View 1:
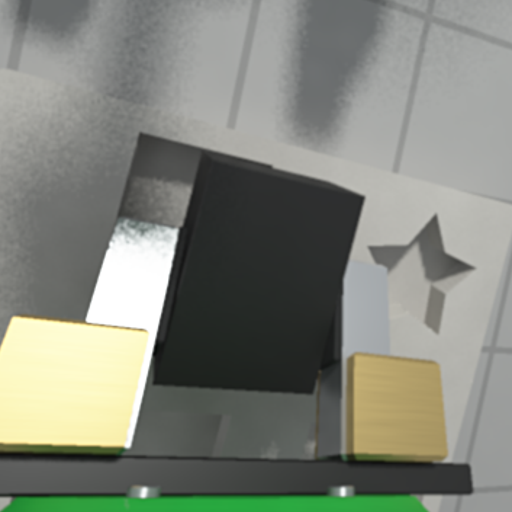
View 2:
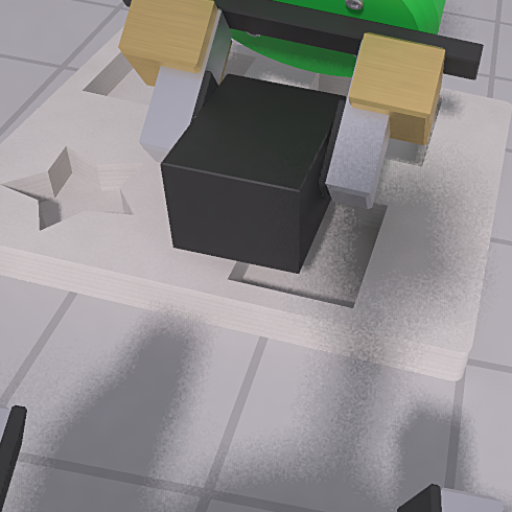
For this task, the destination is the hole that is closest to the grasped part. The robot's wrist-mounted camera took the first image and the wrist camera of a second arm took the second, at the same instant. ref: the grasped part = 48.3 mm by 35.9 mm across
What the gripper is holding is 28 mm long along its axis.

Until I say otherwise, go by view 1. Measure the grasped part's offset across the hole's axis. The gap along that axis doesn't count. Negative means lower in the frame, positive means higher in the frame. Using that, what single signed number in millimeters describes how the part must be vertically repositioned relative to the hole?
+4 mm

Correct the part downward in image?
No

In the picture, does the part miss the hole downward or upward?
It misses downward in the picture.

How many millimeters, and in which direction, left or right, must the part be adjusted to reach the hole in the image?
15 mm, left
